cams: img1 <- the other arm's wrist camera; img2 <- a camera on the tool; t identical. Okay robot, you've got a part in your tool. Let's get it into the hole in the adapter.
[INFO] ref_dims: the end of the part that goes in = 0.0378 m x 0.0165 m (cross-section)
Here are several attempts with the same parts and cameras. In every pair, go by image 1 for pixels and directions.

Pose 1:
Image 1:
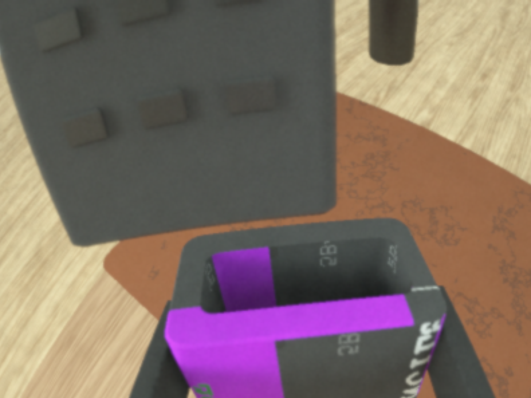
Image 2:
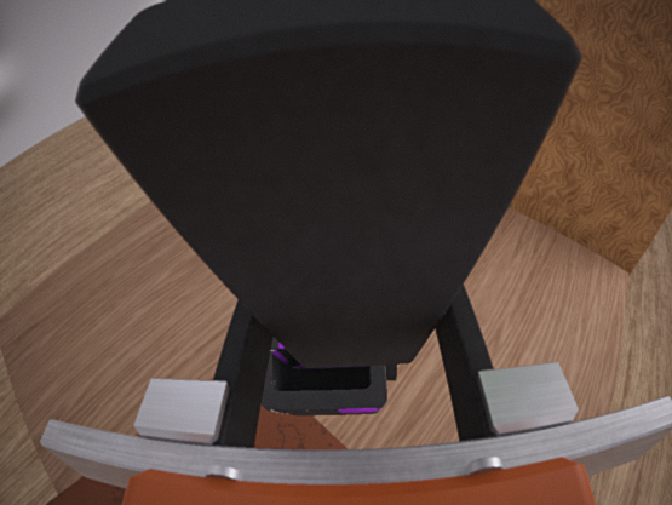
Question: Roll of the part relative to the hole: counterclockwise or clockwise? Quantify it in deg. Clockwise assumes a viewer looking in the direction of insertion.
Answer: 0°

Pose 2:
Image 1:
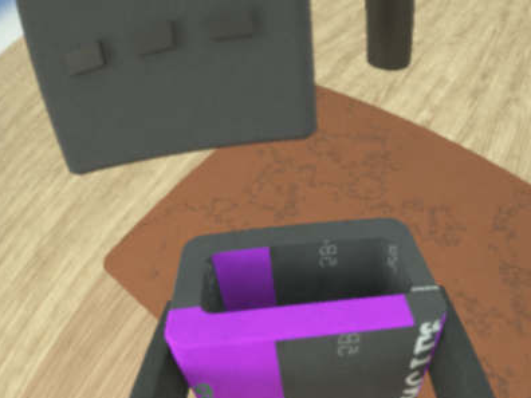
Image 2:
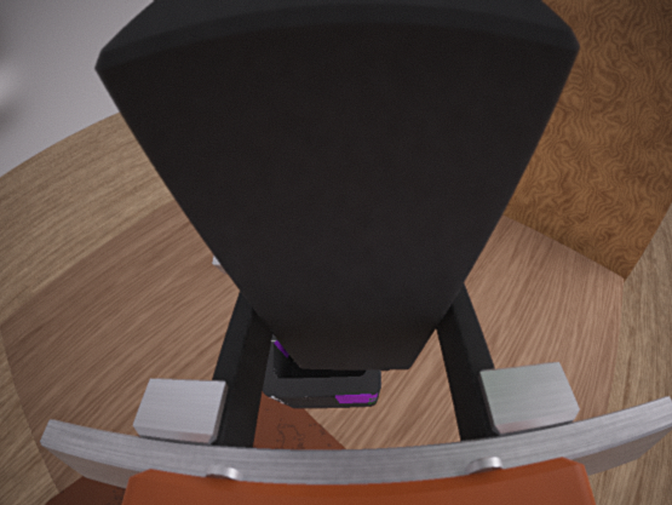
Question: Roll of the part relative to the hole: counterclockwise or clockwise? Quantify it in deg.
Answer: Clockwise, 3°
